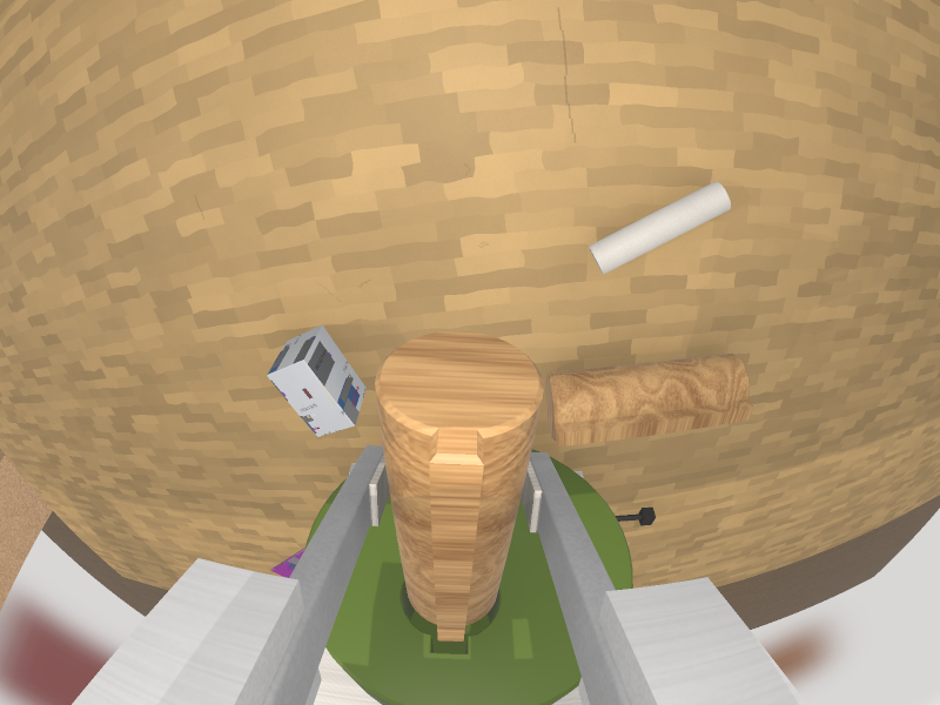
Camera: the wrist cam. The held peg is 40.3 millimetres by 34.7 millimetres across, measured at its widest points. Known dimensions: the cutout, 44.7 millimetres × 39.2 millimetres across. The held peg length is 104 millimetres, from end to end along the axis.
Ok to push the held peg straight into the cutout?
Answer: Yes. It's lined up and straight, so slide it straight in.
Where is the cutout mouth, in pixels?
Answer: (450, 594)
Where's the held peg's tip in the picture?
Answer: (452, 587)
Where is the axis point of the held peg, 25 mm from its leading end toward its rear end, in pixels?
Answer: (453, 558)
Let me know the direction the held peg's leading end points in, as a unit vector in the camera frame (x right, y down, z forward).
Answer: [-0.06, 0.82, 0.57]
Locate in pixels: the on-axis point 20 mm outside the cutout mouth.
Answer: (451, 574)
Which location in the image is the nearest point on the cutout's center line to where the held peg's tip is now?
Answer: (450, 587)
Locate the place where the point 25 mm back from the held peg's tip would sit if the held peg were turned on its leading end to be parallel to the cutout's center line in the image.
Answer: (453, 558)
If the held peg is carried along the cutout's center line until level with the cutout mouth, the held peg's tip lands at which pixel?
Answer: (452, 594)
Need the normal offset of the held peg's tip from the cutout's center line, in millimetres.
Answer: 1
